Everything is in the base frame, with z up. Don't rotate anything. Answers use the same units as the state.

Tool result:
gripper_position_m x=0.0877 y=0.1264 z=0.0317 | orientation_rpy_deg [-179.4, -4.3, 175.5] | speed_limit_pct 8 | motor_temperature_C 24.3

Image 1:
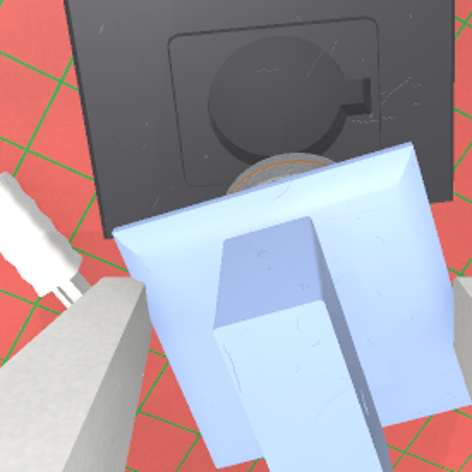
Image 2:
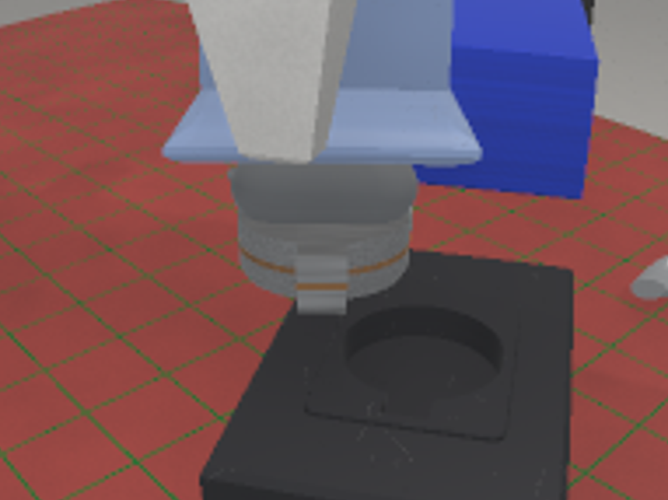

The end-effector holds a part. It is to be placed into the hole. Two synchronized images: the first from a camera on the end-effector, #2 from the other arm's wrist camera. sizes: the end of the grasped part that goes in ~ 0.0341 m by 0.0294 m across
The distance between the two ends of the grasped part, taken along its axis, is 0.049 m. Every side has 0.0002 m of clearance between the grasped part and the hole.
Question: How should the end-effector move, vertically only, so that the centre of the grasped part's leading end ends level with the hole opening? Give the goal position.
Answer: x=0.0877 y=0.1264 z=0.0164

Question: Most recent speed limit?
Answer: 8%
